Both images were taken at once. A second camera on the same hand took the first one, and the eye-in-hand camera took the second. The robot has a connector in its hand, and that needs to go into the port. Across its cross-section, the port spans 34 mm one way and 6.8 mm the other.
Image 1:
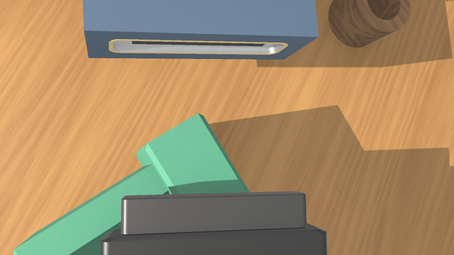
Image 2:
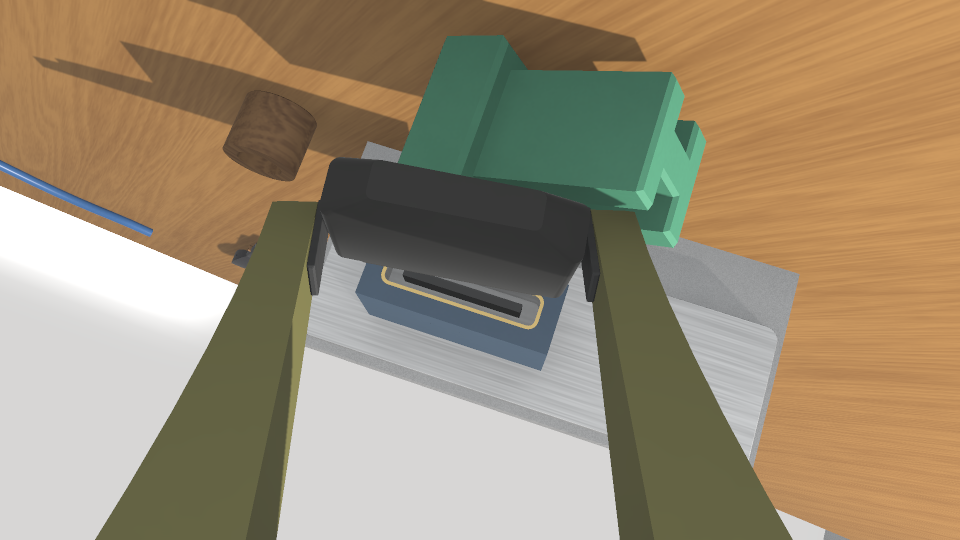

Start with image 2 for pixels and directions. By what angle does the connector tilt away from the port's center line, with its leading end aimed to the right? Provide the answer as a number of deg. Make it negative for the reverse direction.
-4
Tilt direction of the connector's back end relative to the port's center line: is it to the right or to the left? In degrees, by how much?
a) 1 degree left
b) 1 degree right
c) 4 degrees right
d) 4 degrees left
c
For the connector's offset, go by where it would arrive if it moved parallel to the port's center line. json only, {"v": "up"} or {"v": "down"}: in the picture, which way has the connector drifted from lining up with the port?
{"v": "down"}
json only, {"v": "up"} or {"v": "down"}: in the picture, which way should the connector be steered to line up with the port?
{"v": "up"}
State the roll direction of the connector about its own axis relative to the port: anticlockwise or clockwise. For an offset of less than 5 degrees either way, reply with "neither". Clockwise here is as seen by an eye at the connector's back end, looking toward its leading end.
anticlockwise
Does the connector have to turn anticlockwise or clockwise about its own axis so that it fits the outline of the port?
clockwise
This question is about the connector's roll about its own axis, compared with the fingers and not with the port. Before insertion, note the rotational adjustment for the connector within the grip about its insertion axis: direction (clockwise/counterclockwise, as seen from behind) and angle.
Counterclockwise, 10°
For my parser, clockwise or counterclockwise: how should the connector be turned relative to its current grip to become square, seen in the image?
counterclockwise
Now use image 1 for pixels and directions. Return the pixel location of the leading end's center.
(215, 194)
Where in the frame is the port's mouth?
(201, 47)
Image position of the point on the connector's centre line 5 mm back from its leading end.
(215, 221)
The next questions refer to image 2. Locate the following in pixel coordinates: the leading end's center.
(452, 262)
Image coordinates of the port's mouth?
(462, 288)
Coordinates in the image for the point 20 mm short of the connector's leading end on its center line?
(454, 226)
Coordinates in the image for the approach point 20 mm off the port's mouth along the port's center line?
(458, 262)
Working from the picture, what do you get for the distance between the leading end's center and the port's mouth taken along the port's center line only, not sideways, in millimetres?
29
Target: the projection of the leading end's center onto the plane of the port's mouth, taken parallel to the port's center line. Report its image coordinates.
(458, 300)
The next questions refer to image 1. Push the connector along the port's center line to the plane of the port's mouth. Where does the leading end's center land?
(204, 43)
